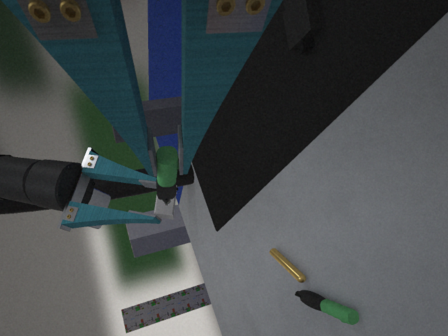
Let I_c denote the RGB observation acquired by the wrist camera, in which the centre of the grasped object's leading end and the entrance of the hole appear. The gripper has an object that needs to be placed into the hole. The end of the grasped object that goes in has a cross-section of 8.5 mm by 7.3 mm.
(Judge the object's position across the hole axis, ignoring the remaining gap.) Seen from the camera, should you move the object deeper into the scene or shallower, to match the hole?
Deeper
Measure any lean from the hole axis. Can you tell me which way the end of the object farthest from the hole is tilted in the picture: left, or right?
Right
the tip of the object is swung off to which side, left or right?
left
